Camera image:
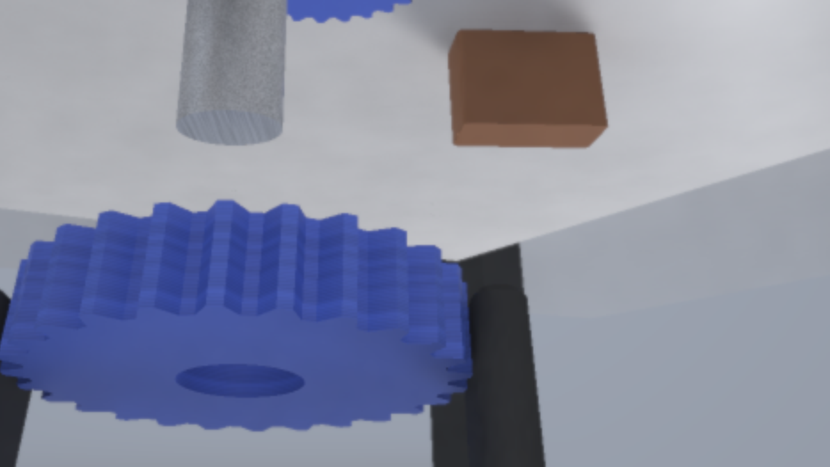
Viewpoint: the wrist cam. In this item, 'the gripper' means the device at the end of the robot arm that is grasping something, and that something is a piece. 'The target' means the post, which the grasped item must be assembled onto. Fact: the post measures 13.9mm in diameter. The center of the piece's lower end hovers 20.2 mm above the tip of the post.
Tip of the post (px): (229, 128)
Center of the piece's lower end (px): (247, 292)
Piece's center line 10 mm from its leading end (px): (240, 377)
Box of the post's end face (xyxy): [175, 110, 282, 145]
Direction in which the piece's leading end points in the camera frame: [0.00, -0.80, 0.60]
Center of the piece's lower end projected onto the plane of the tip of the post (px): (255, 136)
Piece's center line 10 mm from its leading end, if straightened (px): (243, 379)

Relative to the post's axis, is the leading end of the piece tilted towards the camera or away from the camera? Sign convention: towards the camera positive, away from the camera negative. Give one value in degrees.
-9.5

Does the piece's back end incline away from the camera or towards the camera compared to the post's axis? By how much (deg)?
9.5° towards

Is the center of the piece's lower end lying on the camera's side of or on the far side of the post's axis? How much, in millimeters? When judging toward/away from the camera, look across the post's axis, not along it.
2.7 mm to the far side

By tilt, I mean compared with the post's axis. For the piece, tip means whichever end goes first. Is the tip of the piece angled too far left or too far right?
Too far right
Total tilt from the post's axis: 9.7°
